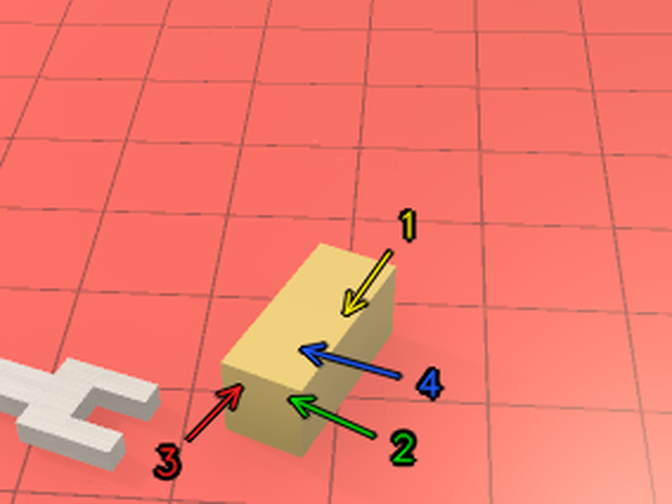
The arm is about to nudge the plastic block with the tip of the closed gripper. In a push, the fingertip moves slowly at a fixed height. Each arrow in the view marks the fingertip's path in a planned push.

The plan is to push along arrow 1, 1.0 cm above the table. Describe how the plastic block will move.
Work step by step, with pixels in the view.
The push goes from (389, 252) to (346, 313).
In the view, it goes mostly down.
The center of mass is at (311, 347). Projected to the push's height, it's at (311, 360).
The push's line passes through the center of mass.
Pushing down, through the center of mass, slides it with almost no turn.
Answer: It slides along with almost no turn.
